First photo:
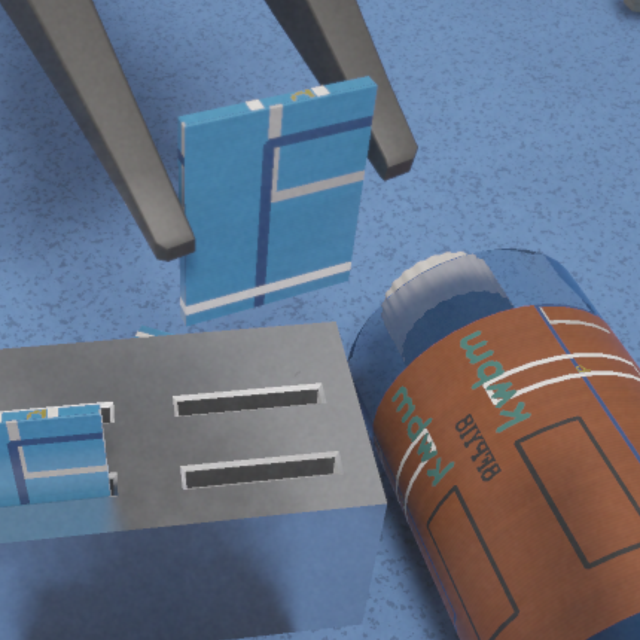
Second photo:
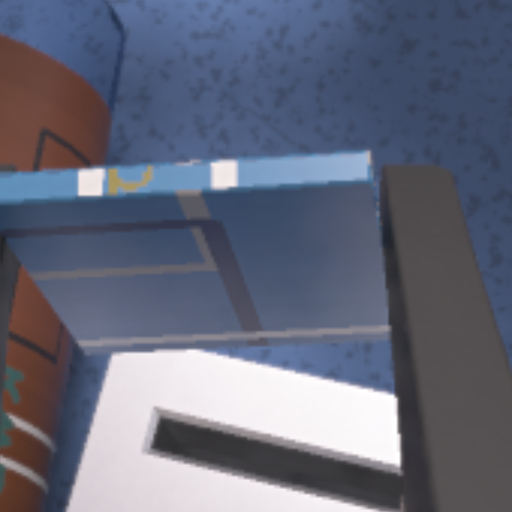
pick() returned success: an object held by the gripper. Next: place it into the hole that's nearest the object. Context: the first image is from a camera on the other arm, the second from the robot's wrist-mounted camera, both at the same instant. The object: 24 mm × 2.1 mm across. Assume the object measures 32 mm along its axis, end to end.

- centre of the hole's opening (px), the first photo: (262, 469)
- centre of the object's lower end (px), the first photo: (266, 299)
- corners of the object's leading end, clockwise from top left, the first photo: (180, 317), (341, 272), (348, 282), (186, 327)
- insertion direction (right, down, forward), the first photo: [-0.02, 0.73, 0.68]
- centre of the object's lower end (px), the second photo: (239, 334)
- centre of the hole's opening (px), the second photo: (275, 460)
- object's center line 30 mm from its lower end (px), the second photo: (178, 189)
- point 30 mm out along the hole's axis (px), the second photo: (239, 381)
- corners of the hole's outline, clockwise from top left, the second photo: (158, 414), (406, 474), (399, 509), (149, 447)
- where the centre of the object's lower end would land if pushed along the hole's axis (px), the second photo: (288, 451)
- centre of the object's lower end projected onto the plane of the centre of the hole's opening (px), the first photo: (257, 476)

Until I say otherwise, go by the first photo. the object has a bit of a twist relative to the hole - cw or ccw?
ccw

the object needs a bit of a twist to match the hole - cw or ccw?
cw

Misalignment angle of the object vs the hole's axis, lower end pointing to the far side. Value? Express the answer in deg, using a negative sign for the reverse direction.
1

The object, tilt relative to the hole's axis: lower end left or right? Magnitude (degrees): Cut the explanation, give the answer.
left, 1 deg

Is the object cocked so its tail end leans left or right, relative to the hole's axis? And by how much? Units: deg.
right, 1 deg

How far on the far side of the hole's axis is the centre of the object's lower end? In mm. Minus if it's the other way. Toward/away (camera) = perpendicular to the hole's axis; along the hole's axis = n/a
-1.3

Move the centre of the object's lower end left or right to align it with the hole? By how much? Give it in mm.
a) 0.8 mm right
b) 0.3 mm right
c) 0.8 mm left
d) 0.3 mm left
a

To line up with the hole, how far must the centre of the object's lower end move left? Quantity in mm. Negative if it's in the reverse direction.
-0.8

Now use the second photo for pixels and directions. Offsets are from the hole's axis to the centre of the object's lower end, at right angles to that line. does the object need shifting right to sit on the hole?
no

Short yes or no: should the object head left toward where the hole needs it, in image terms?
Yes

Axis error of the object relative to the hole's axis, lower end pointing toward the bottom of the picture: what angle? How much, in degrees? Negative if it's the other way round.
1
